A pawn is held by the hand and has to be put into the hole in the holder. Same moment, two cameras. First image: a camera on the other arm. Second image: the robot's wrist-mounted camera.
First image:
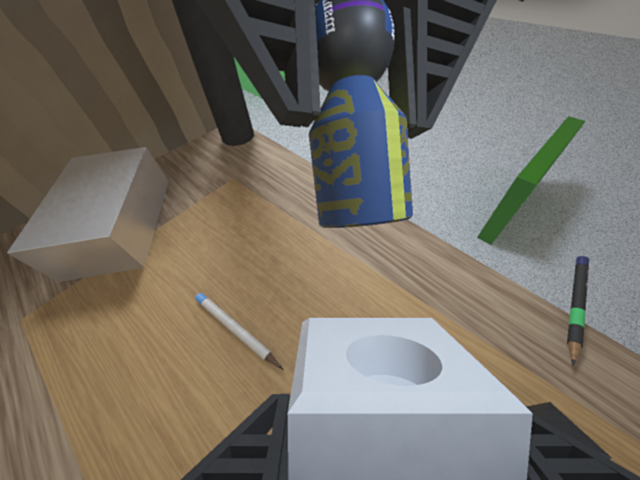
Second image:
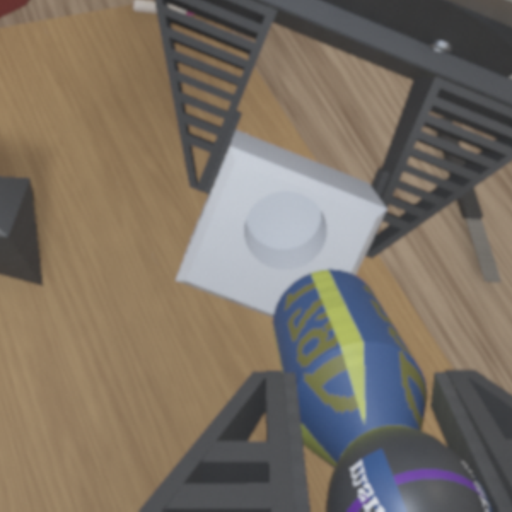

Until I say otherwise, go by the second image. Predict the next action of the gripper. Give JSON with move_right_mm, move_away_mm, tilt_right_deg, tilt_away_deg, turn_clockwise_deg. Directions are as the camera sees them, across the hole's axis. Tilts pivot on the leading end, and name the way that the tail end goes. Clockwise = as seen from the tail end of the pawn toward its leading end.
{"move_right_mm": -4.8, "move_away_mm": -3.6, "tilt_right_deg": -6, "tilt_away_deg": -2, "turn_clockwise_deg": 0}

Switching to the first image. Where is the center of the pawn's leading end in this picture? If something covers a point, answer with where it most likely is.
(364, 222)

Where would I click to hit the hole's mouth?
(391, 356)

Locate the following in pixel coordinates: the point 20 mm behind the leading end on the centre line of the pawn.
(354, 116)

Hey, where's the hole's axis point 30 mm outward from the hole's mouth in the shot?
(396, 209)

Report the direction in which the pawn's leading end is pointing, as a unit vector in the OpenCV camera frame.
[0.11, 0.99, 0.12]

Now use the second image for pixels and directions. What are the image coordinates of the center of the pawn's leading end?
(325, 317)

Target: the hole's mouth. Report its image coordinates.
(285, 231)

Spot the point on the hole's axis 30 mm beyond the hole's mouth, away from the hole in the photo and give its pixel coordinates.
(295, 311)

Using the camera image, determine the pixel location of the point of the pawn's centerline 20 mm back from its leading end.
(366, 419)

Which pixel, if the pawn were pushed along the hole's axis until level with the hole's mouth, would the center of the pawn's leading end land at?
(308, 242)

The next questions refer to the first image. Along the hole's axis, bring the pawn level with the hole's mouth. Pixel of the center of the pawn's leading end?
(362, 354)
